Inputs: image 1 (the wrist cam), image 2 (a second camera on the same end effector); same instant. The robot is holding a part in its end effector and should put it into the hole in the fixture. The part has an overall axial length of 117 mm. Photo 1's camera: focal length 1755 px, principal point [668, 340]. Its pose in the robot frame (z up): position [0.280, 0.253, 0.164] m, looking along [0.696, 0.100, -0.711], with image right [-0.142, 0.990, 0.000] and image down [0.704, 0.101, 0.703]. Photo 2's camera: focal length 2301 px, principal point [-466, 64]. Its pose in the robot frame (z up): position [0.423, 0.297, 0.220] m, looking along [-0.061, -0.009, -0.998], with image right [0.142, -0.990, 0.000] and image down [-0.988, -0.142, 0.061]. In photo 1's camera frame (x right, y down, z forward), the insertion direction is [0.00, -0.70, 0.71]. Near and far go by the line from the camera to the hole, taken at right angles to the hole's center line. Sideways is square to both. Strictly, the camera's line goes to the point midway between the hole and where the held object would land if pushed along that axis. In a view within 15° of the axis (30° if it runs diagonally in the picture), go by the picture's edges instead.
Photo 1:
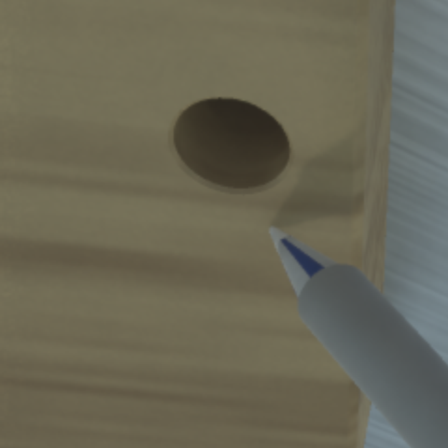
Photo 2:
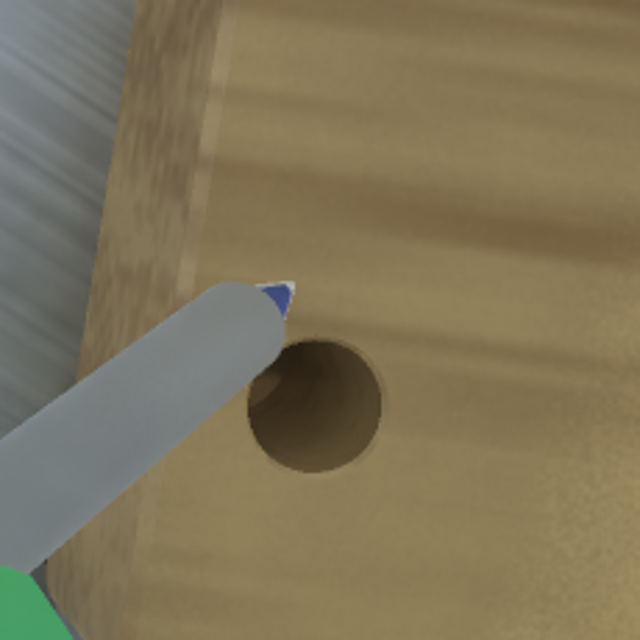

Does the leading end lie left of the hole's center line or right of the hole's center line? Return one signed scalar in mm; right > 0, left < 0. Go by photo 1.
+5.9
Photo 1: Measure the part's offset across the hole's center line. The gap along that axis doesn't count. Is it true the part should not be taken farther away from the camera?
Yes
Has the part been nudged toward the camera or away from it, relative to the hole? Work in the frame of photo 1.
Away from it
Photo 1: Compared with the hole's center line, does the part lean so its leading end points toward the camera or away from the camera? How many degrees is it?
away, 20 deg
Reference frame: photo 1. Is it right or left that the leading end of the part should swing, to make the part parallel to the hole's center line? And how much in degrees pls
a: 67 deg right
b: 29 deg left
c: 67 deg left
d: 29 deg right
d
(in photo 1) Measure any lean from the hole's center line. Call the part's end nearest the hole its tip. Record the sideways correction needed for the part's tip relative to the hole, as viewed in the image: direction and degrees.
Right, 29°
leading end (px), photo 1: [272, 229]
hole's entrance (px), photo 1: [231, 146]
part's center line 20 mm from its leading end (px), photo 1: [359, 327]
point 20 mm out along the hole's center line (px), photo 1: [191, 285]
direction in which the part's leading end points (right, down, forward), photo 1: [-0.56, -0.50, 0.66]
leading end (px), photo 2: [290, 285]
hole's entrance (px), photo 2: [316, 407]
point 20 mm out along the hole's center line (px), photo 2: [406, 463]
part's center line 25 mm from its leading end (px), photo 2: [192, 362]
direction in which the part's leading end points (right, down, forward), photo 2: [0.56, -0.15, 0.81]
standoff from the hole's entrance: 0.4 mm
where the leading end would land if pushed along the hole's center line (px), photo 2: [289, 284]
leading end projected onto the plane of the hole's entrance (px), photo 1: [273, 227]
